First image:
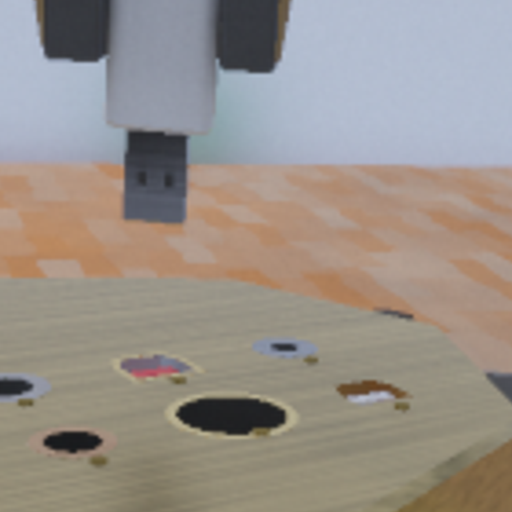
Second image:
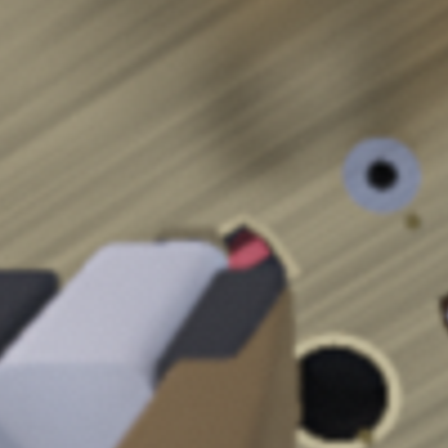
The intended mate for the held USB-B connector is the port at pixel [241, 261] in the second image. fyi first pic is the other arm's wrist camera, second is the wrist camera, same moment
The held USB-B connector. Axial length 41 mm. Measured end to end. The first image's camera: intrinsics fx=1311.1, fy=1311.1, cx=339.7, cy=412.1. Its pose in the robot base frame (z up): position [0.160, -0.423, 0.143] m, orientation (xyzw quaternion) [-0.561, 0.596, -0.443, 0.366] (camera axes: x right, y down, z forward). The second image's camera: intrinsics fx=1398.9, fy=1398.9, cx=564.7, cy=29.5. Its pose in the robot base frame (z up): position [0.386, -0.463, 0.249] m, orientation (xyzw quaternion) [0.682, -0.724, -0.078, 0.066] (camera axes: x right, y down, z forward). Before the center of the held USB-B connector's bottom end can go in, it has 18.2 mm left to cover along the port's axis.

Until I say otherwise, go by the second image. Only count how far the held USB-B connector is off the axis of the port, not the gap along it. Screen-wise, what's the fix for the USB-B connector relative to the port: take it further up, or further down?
Take it further down on the screen.
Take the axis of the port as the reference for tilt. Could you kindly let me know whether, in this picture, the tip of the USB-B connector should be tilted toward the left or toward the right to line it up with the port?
The tip should be tilted toward the right.
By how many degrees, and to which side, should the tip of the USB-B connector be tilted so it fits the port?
2° to the right
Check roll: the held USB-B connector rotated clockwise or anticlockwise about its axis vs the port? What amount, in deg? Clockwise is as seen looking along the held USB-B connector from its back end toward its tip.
Clockwise, 32°
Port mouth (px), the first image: [153, 366]
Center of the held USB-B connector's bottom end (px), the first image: [155, 218]
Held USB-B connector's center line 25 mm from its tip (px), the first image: [165, 23]
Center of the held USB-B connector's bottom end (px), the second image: [191, 258]
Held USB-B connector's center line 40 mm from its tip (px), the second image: [72, 428]
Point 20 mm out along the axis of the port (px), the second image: [197, 329]
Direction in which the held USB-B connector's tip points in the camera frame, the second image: [-0.03, -0.18, 0.98]
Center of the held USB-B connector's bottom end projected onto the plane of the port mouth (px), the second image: [232, 203]
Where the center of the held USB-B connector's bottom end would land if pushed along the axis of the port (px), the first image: [153, 349]
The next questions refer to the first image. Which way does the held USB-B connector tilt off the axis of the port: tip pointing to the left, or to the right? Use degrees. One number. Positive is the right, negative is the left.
-2
